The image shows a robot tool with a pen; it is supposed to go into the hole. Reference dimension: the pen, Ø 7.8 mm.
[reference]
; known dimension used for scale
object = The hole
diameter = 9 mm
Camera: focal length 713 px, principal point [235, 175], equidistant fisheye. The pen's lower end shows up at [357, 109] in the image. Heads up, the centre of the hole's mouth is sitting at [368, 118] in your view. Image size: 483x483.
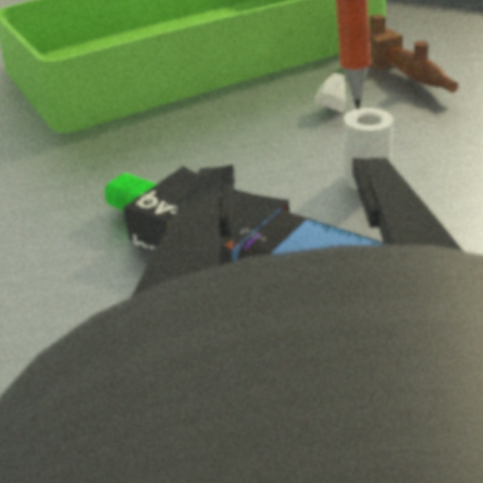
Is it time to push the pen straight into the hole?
No. Swing the pen's top 3 degrees to the right, pivoting on its bottom. Shift the pen 3.3 mm to the right and 53.5 mm further from the camera. Then guide it straight in.

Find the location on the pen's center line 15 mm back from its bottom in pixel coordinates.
[355, 55]

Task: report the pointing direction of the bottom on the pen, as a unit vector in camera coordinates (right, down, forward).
[0.12, 0.86, 0.49]

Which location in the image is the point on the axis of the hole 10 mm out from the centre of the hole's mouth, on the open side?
[369, 92]

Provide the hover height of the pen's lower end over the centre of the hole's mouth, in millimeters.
29.0

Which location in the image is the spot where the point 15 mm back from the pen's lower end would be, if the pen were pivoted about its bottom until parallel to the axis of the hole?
[358, 55]

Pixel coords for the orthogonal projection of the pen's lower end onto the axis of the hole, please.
[369, 40]

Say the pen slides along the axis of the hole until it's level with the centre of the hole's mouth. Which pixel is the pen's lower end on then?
[356, 201]
